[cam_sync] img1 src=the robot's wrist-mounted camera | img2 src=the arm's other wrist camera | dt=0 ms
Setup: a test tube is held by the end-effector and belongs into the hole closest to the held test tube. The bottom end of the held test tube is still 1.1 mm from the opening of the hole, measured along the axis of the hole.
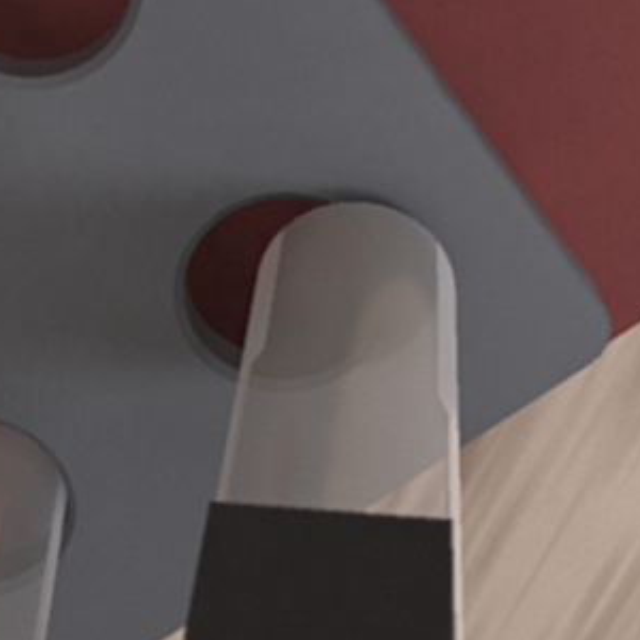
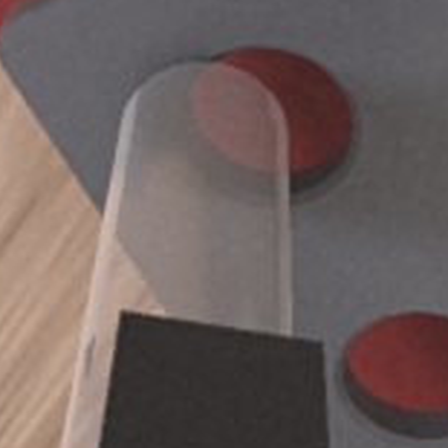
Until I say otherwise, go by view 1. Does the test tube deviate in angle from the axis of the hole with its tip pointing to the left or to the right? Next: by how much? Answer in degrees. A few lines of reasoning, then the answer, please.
Tip at x=356, y=286
30 mm back along its center line: x=340, y=472
If it were straight, that would be at x=382, y=453
The difference has a component of 43.9 px to the left
At about 13.44 px/mm, that's 43.9 / 13.44 = 3.3 mm
Its rear end leans asin(3.3 / 30) = 6° that way, so its tip points to the right
So: 6 degrees right
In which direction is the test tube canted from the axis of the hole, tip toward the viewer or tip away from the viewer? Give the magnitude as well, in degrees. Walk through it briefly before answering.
If it were straight, the test tube would be seen about 25° from end-on
It's seen about 28° from end-on
Its rear end leans 28 - 25 = 3° away from the viewer, so its tip points toward the viewer
So: 3 degrees toward
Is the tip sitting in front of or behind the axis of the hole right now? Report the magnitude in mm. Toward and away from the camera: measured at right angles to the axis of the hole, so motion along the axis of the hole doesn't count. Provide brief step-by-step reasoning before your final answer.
View 1: tip at x=356, y=286, hole at x=283, y=294
View 2: tip at x=204, y=132, hole at x=267, y=128
Let g be the gap along the axis, d the offset away from view 1's camera, and s the offset to the right in view 1
s ≈ 6.6 mm
In view 1 it looks -0.3 mm out along the axis: 0.42 g + 0.91 d - 0.04 s = -0.3
In view 2 it looks 1.9 mm out along the axis: 0.51 g - 0.85 d + 0.15 s = 1.9
Solving: g = 1.0 mm, d = -0.5 mm
So: 0.5 mm in front
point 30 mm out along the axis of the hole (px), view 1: x=295, y=461
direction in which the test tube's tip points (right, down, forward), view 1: [0.07, -0.42, 0.90]
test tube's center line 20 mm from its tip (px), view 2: x=196, y=230
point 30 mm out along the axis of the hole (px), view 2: x=229, y=295
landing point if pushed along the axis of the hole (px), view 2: x=205, y=127
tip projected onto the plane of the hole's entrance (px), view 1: x=355, y=281
